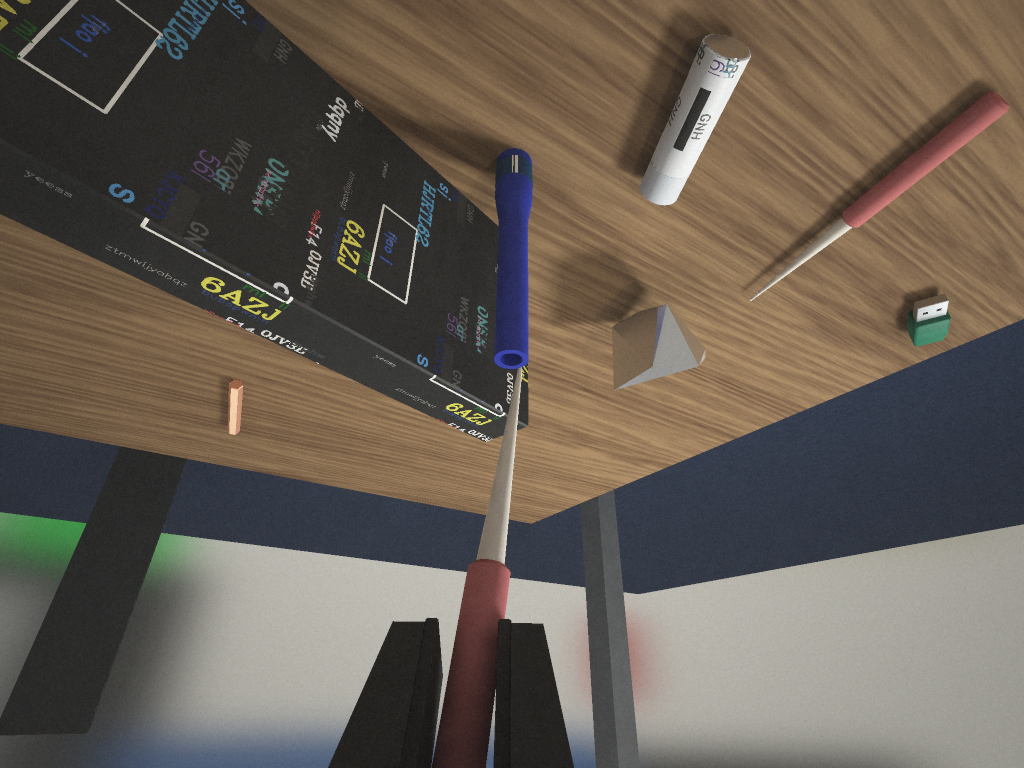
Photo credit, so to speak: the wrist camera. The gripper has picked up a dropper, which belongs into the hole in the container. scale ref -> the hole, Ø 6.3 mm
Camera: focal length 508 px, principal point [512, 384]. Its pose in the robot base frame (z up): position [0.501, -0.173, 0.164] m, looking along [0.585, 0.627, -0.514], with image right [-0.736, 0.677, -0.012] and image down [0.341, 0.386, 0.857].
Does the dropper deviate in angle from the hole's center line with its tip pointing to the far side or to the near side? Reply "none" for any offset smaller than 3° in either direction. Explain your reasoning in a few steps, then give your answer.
If it were straight, the dropper would be seen about 57° from end-on
It's seen about 50° from end-on
Its rear end leans 57 - 50 = 7° to the near side, so its tip points to the far side
Final answer: Far side

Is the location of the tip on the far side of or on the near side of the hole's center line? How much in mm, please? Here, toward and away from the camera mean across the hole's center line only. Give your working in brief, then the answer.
Tip at [520, 369], hole at [511, 359]
Gap along the axis ≈ 6.9 mm
Pushed straight in, it lands at [520, 347]
Its miss has a component of 12.2 px to the near side
Scale that way ≈ 2.08 px/mm
Offset = 12.2 / 2.08 = 5.9 mm
Final answer: Near side, 5.9 mm

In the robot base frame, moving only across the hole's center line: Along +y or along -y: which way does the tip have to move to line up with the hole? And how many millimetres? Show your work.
Move right ≈ -2.4 mm, along [-0.74, 0.68, 0.00]
Move to the far side ≈ 5.9 mm, along [0.68, 0.74, 0.00]
y: -2.4 × 0.68 + 5.9 × 0.74 = 2.7 mm
Final answer: +y, 2.7 mm

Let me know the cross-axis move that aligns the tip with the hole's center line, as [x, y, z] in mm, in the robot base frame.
[5.7, 2.7, 0.0]

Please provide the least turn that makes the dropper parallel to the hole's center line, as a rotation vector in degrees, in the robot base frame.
[-10, 1, 0]

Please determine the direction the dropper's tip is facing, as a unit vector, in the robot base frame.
[0.01, 0.18, -0.98]

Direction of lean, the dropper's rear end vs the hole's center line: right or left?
Left

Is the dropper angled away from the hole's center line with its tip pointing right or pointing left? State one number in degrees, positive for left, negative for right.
-7
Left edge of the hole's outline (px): [499, 359]
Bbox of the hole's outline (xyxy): [499, 353, 522, 365]
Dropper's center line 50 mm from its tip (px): [491, 558]
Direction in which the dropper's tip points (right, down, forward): [0.13, -0.77, 0.63]
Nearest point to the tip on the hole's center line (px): [510, 380]
